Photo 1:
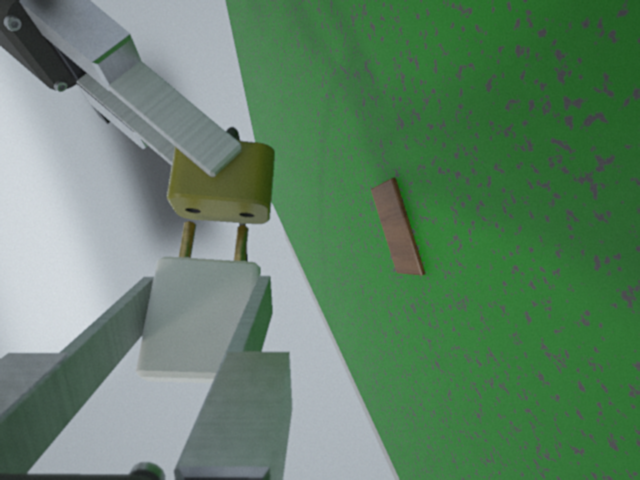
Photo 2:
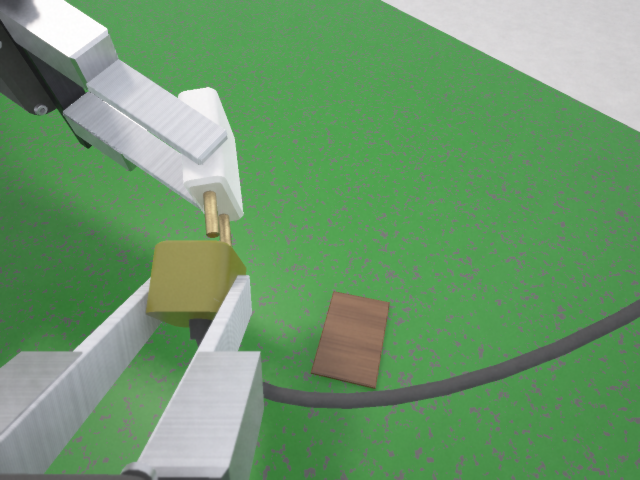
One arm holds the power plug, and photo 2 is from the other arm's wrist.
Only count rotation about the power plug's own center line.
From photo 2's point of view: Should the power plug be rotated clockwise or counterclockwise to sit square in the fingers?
clockwise
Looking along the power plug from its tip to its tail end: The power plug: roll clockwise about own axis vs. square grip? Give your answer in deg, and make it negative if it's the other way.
-9.8
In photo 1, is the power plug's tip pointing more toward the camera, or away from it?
away
